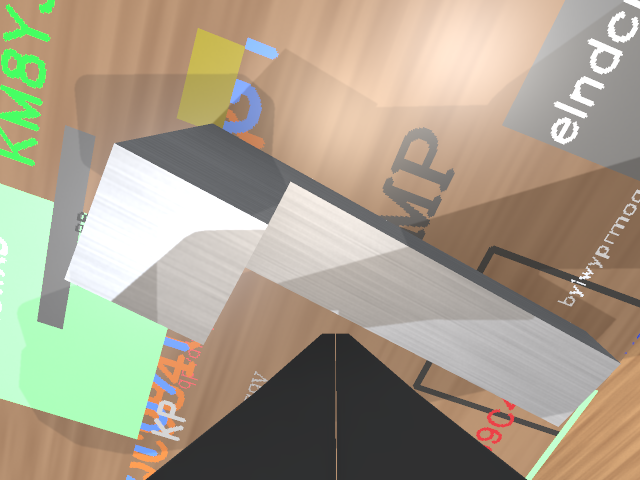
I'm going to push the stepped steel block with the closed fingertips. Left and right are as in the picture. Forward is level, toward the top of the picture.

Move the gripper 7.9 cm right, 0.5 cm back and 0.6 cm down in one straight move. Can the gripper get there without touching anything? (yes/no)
yes

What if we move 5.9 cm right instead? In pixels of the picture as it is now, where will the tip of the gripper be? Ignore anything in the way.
[560, 353]

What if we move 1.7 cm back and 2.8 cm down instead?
[334, 342]

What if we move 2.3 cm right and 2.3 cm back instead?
[414, 420]

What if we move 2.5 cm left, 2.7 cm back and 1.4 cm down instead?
[255, 392]
